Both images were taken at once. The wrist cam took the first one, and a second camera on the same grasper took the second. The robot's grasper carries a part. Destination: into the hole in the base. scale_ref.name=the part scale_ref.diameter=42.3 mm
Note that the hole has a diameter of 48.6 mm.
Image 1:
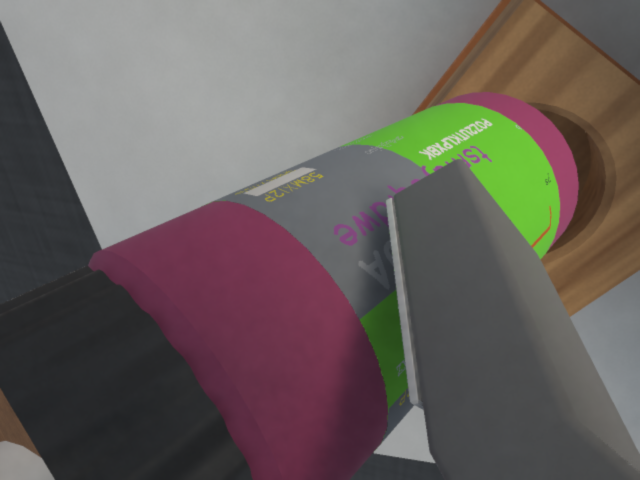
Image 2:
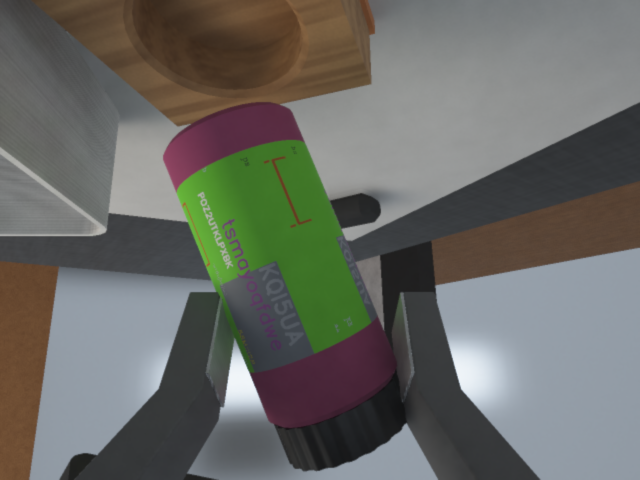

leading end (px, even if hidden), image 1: x=485, y=180
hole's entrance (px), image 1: x=511, y=194
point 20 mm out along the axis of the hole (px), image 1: x=518, y=226
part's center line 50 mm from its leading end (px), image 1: x=354, y=274
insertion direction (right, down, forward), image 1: [0.26, -0.50, 0.83]
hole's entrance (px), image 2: x=219, y=42
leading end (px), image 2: x=227, y=133
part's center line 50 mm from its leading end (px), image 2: x=288, y=281
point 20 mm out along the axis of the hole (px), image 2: x=214, y=99
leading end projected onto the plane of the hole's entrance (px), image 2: x=232, y=78
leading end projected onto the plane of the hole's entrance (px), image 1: x=481, y=151
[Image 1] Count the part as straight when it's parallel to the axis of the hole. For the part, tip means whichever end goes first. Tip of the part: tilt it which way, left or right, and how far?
26.7° to the left
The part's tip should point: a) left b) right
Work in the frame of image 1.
a
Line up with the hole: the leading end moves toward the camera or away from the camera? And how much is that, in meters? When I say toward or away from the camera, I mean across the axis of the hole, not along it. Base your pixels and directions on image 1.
away, 0.0148 m
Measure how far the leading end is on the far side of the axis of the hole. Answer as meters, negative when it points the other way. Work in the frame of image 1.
-0.0148
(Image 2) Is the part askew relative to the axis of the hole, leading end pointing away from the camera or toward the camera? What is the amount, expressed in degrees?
toward, 9.7°
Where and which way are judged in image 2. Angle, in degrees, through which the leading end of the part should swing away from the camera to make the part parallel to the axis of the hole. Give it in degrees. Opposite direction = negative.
9.7
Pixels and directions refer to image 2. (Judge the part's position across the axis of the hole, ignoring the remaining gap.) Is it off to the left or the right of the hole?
right
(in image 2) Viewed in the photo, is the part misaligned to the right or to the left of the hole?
Right
